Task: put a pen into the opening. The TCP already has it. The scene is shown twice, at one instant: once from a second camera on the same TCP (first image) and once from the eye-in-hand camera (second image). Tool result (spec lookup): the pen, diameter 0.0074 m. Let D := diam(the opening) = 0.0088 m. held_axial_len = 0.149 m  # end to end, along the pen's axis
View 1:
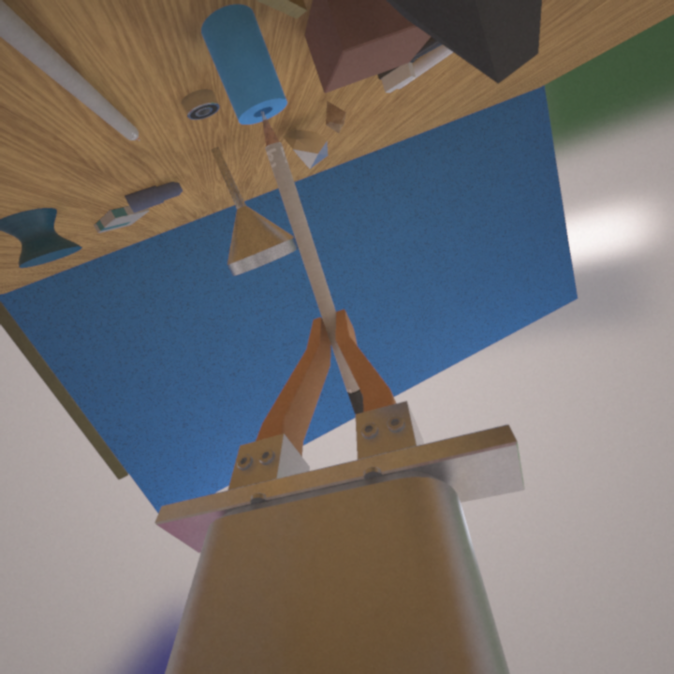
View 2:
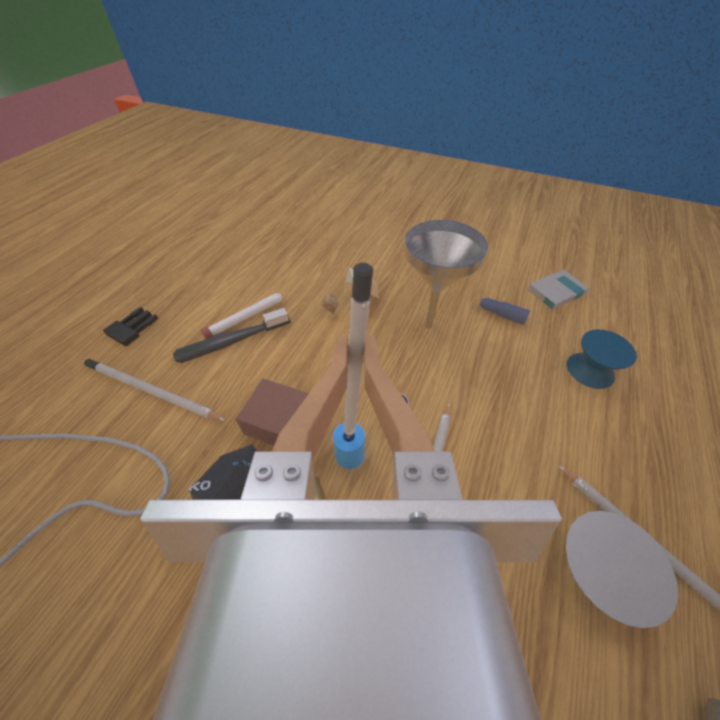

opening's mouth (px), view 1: (263, 112)
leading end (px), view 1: (262, 111)
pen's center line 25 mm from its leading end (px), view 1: (282, 174)
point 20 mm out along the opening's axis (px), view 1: (282, 161)
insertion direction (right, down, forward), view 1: [-0.36, -0.88, -0.31]
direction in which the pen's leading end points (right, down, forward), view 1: [-0.30, -0.91, -0.29]
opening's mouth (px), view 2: (348, 436)
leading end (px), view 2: (348, 438)
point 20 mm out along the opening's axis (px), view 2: (347, 422)
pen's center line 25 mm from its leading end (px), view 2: (350, 421)
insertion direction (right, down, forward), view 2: [0.00, 0.63, 0.78]
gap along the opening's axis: 0.2 mm
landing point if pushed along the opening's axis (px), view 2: (348, 438)
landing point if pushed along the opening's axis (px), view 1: (261, 111)
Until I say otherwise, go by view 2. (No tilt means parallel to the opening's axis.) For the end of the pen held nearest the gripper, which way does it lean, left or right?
right
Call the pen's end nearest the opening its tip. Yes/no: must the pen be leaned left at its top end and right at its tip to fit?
yes
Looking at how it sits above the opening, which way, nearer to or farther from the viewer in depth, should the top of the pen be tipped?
Away from the viewer
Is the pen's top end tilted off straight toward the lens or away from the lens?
Toward the lens, 2 degrees.
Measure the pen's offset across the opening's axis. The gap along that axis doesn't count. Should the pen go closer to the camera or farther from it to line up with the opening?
Farther
